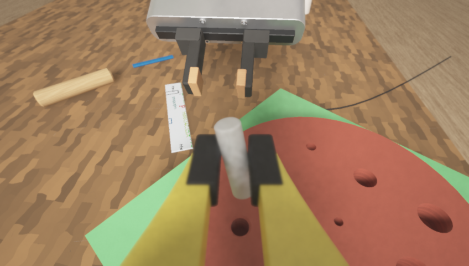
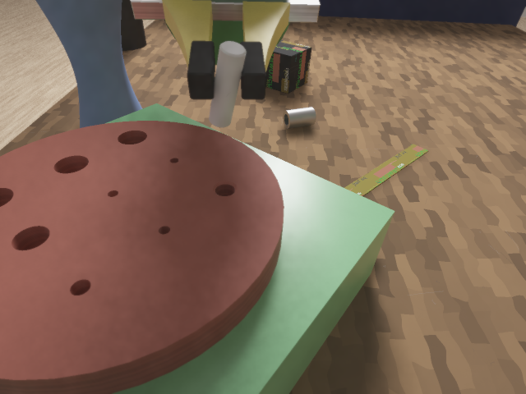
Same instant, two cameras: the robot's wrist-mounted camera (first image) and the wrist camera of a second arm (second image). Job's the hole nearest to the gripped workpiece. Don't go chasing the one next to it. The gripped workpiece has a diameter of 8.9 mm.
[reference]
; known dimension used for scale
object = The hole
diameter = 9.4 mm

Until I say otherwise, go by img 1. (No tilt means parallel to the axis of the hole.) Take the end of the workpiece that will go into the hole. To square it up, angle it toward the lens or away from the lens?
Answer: Away from the lens
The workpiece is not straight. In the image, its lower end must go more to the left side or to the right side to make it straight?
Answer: left
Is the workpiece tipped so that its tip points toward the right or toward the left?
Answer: Its tip points toward the right.
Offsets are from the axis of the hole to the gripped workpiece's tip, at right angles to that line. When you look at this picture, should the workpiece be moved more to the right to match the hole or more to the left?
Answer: left
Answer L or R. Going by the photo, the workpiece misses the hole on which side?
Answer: R
